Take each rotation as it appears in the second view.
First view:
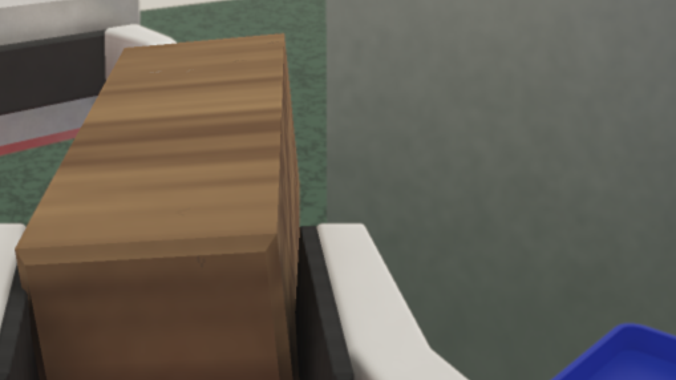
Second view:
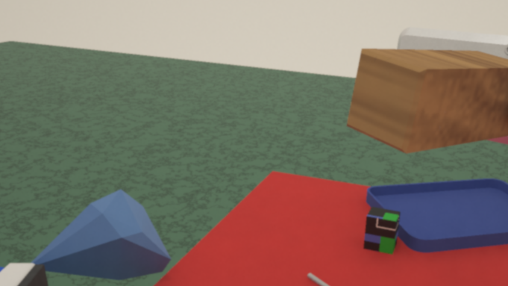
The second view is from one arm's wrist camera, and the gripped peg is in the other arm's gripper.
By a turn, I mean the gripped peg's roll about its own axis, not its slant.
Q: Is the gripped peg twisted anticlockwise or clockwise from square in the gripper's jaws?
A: clockwise
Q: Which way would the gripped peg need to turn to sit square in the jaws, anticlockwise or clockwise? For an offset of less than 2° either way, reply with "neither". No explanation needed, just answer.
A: anticlockwise
